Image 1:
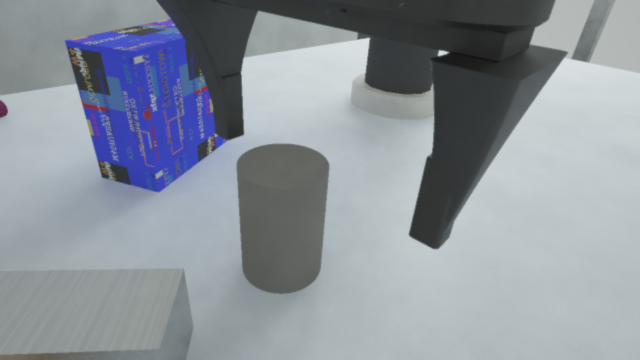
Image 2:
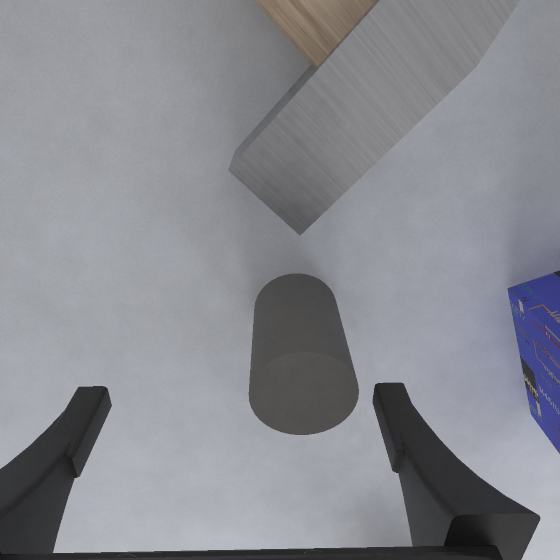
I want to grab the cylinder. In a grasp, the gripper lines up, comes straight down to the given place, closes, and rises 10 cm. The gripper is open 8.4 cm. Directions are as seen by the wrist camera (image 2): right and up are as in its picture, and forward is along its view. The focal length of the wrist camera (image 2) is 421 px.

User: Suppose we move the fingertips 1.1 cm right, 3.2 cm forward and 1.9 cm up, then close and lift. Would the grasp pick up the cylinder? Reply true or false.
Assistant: true

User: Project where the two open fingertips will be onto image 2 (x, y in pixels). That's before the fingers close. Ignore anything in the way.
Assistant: (171, 324) and (383, 322)
